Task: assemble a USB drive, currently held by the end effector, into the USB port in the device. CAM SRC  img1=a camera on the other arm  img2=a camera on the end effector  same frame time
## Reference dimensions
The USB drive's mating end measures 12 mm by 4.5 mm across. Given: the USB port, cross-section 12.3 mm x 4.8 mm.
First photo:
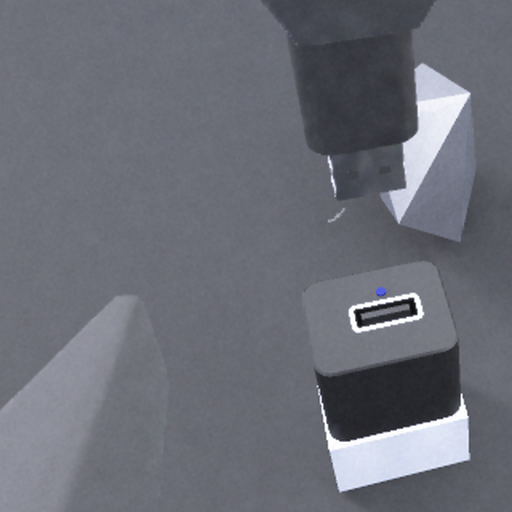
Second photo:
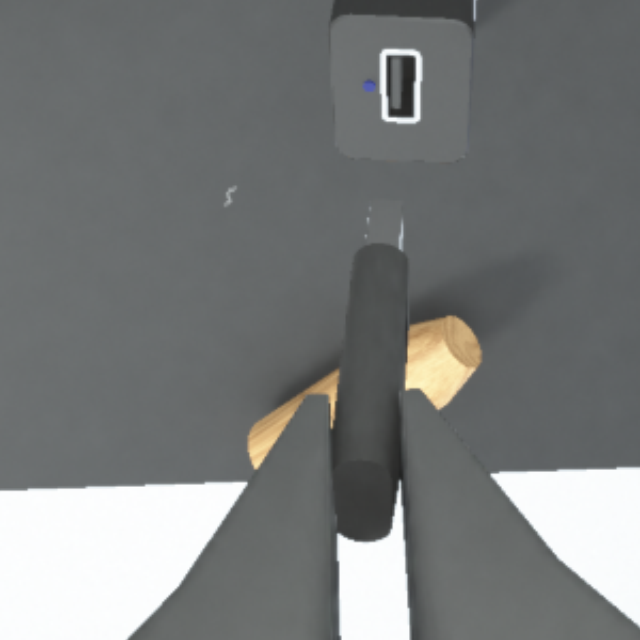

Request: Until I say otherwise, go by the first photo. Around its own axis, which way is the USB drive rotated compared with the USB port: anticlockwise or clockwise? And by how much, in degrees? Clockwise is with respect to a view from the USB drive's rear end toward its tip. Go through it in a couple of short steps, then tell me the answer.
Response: Across its tip, its midline runs from (334, 193) to (404, 179)
Matched to the USB port, that would run from (334, 193) to (404, 179)
So it's rolled about 0°
So: 0°
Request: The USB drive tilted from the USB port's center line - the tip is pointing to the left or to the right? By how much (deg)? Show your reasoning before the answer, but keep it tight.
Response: Tip at (369, 186)
30 mm back along its center line: (352, 47)
If it were straight, that would be at (351, 47)
The difference has a component of 0.3 px to the right
At about 6.79 px/mm, that's 0.3 / 6.79 = 0.0 mm
Its rear end leans asin(0.0 / 30) = 0° that way
So: 0°
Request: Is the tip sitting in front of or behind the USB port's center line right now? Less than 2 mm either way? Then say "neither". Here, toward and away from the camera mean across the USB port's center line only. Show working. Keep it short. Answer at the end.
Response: The first photo: tip at (369, 186), USB port at (386, 312)
The second photo: tip at (387, 231), USB port at (400, 86)
Let g be the gap along the axis, d the offset away from the first photo's camera, and s the offset to the right in the first photo
s ≈ 0.0 mm
In the first photo it looks 21.7 mm out along the axis: 0.6 g + 0.8 d = 21.7
In the second photo it looks 0.0 mm across the axis (right is positive): -1.0 d + 0.01 s = 0.0
Solving: g = 36.2 mm, d = 0.0 mm
So: neither
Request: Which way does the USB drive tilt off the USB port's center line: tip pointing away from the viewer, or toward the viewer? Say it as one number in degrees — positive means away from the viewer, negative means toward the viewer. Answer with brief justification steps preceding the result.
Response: If it were straight, the USB drive would be seen about 44° from end-on
It's seen about 44° from end-on
Its rear end leans 44 - 44 = 0°
So: 0
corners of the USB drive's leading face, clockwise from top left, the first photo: (332, 183), (401, 170), (407, 189), (336, 202)
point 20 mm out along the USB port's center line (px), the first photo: (377, 247)
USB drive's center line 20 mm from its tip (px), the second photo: (378, 335)
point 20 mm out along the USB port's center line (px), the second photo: (393, 161)
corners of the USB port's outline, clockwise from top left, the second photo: (385, 53), (415, 54), (415, 118), (387, 117)
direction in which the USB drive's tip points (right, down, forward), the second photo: [-0.01, -0.71, 0.70]
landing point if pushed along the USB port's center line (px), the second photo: (401, 87)
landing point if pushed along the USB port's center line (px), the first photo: (386, 312)
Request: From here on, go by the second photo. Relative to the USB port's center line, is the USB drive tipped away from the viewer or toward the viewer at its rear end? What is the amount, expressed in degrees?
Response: 0°
